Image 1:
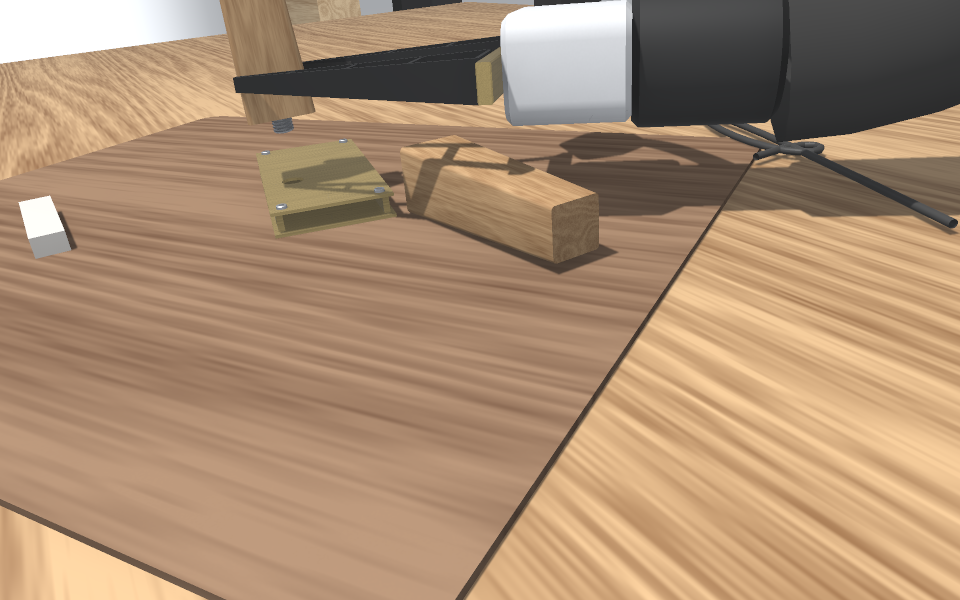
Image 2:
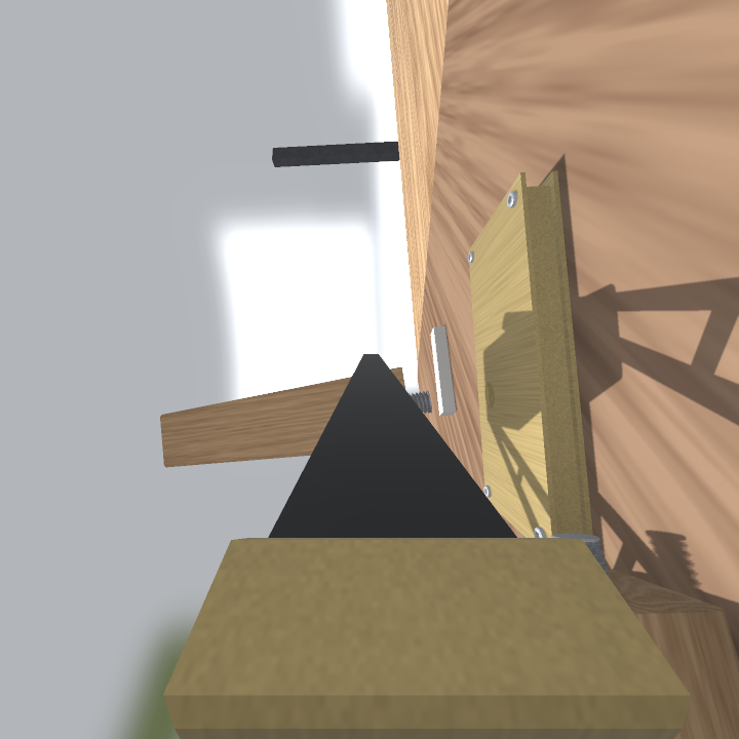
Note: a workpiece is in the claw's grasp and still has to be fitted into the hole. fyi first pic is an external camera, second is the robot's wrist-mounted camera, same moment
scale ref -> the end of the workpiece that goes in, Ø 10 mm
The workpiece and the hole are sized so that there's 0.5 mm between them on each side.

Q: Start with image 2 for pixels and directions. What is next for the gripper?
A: Tilt the workpiece's tail end 6° toward the top of the picture and 3° to the near side, pivoting on its tip. Shift the workpiece 1.6 mm toward the top of the picture. Then guide it straight in.
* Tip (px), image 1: (284, 130)
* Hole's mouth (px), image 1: (292, 180)
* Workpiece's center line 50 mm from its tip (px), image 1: (257, 23)
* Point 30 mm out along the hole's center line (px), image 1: (281, 120)
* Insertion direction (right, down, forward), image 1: [0.08, 0.90, 0.44]
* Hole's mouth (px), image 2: (489, 395)
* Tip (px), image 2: (430, 401)
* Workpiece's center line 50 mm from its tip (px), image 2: (316, 418)
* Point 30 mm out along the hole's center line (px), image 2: (419, 398)
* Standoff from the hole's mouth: 25.6 mm
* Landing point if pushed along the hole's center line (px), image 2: (490, 399)
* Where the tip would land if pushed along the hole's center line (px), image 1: (294, 181)
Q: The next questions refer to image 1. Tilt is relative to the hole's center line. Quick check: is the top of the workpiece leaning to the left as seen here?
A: Yes.
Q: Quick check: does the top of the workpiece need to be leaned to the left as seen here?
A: No.
